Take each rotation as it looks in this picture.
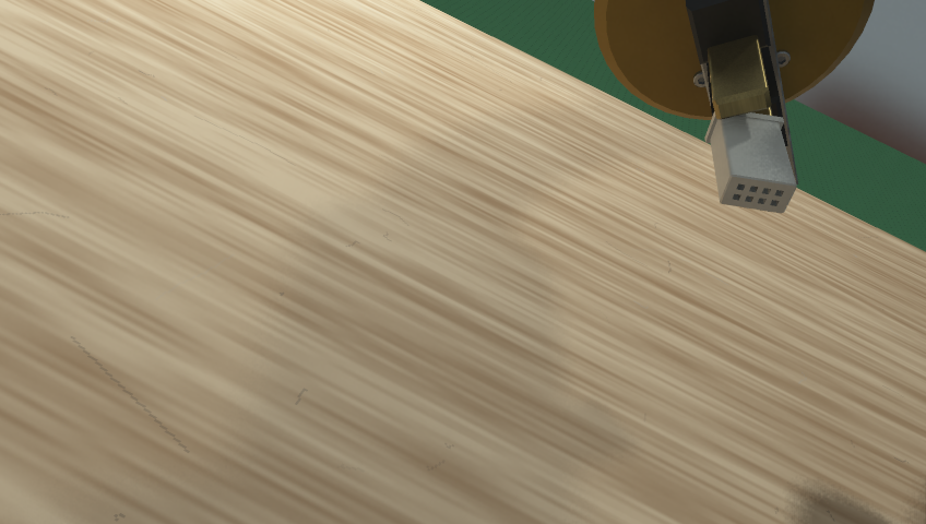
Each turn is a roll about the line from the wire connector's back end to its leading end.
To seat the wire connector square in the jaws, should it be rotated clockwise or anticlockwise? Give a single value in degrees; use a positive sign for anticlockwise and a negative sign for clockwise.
28
